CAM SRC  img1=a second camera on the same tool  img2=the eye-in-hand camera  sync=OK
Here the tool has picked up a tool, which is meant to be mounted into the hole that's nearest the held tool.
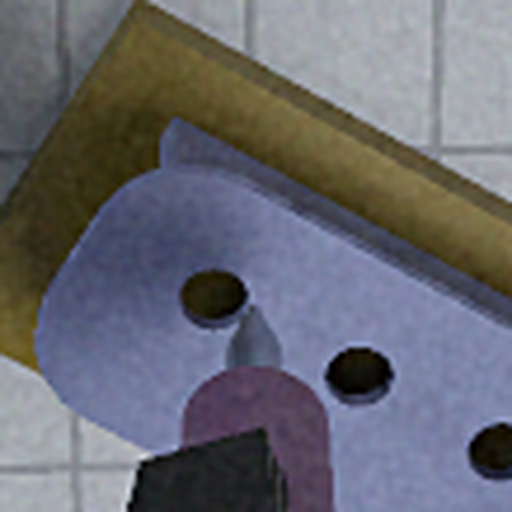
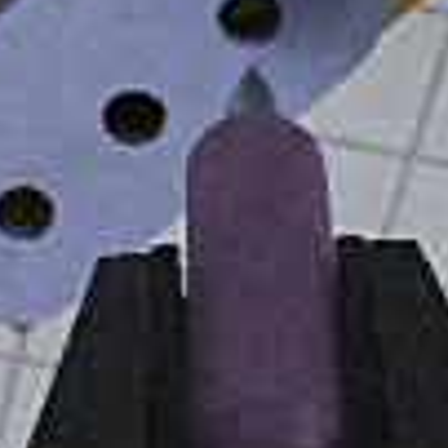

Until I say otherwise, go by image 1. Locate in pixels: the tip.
(254, 306)
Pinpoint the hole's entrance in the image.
(214, 299)
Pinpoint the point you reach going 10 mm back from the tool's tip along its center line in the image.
(254, 371)
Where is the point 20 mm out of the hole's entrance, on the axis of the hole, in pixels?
(219, 426)
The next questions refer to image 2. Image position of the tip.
(252, 68)
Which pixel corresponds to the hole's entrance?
(250, 18)
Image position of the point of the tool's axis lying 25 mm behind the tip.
(258, 218)
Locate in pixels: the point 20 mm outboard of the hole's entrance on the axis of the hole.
(258, 137)
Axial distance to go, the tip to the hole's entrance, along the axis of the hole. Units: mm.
3 mm
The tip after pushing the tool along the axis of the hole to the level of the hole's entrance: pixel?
(250, 52)
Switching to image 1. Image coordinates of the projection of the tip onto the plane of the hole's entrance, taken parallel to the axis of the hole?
(252, 289)
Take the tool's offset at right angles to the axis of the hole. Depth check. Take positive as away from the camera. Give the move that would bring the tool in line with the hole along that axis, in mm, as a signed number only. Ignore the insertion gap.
+1
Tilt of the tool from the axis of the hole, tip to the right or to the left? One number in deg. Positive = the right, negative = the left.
2
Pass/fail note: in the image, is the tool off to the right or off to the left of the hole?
Off to the right
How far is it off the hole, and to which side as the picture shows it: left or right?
4 mm to the right
